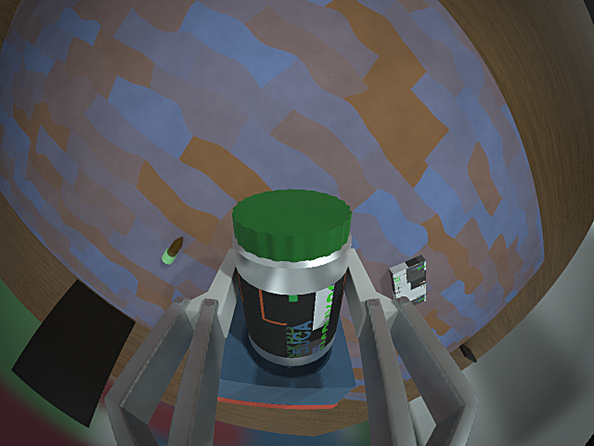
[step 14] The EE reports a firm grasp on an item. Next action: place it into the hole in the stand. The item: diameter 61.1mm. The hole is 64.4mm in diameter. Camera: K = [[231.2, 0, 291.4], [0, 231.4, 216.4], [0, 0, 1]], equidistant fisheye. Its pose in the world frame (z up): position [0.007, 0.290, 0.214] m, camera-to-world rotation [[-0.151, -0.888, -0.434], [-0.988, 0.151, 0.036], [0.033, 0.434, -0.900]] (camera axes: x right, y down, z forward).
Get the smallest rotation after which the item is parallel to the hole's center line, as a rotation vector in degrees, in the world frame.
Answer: [-1, -1, -13]

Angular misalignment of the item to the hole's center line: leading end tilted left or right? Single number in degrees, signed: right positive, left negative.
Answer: 13

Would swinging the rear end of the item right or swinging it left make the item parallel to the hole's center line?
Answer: right

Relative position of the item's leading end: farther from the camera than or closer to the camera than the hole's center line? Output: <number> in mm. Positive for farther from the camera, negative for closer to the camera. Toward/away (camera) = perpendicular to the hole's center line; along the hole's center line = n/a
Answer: 0.2

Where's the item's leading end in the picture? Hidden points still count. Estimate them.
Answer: (291, 331)

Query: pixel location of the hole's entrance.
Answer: (288, 337)

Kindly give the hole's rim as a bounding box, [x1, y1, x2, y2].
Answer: [244, 306, 329, 375]

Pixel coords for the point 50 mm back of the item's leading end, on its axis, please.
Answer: (291, 278)

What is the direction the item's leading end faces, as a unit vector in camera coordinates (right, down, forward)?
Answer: [0.00, 0.91, 0.41]

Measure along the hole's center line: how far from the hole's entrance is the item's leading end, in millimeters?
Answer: 9.2 mm

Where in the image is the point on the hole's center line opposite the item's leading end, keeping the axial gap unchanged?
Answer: (291, 331)
